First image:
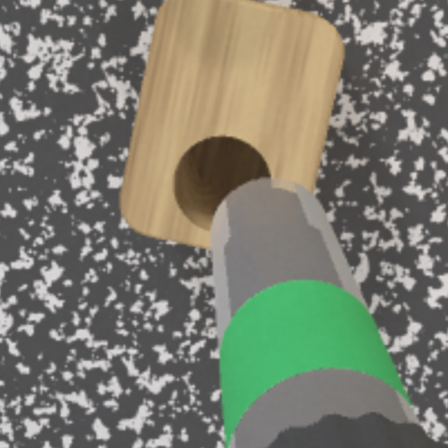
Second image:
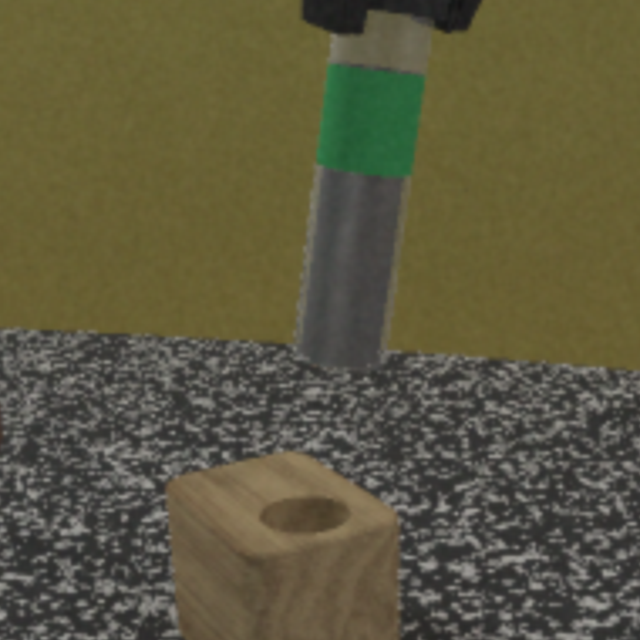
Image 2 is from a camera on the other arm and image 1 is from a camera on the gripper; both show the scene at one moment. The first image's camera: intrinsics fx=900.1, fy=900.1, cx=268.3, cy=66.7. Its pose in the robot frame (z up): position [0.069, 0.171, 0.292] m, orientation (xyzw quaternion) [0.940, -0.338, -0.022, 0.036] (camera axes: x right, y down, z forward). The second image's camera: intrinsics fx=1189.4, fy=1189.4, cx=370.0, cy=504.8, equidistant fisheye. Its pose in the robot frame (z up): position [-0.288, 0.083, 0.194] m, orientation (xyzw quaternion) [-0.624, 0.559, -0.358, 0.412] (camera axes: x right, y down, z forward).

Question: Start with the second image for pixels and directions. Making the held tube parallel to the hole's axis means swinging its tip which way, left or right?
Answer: Right
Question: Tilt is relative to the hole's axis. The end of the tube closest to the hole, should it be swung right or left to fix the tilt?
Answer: It should be swung right.
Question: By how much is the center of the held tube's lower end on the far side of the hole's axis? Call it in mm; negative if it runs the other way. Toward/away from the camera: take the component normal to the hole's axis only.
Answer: 7.9
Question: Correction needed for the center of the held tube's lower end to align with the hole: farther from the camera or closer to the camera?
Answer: Closer
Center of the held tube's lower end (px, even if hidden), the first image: x=269, y=233
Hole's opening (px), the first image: x=222, y=184
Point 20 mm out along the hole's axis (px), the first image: x=216, y=202
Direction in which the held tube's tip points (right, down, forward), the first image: [-0.09, -0.18, 0.98]
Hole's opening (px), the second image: x=305, y=514
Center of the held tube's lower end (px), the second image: x=338, y=359
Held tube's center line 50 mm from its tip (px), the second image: x=361, y=186
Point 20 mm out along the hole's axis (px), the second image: x=302, y=450
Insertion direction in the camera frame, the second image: [0.01, 0.92, 0.40]
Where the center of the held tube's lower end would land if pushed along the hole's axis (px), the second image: x=342, y=502
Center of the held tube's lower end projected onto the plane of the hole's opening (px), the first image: x=272, y=189
